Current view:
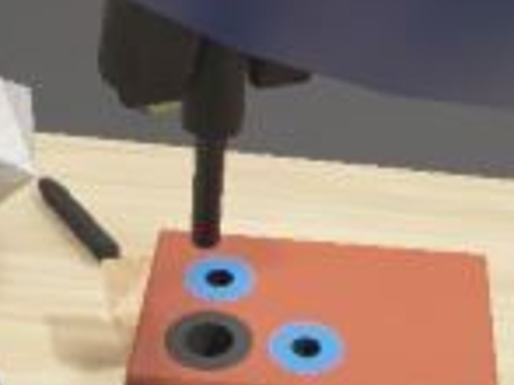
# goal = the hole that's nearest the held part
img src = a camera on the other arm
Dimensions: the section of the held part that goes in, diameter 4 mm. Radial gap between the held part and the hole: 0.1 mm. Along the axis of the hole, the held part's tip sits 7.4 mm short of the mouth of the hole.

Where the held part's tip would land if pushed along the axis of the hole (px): (205, 287)
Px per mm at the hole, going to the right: 7.0
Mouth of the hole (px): (219, 278)
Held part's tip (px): (204, 243)
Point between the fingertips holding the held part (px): (210, 62)
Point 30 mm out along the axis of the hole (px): (218, 80)

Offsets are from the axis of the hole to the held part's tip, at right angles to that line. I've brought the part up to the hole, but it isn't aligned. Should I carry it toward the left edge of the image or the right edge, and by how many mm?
The right edge, 2.0 mm

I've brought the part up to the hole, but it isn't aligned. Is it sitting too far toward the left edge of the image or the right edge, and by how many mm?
The left edge, 2.0 mm
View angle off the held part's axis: 54 degrees

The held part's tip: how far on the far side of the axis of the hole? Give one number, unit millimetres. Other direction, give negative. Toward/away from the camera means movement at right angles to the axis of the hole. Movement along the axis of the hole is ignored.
-2.0

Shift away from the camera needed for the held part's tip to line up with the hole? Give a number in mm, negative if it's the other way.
2.0

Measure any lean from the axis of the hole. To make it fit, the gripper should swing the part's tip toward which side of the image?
Right
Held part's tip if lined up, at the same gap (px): (219, 235)
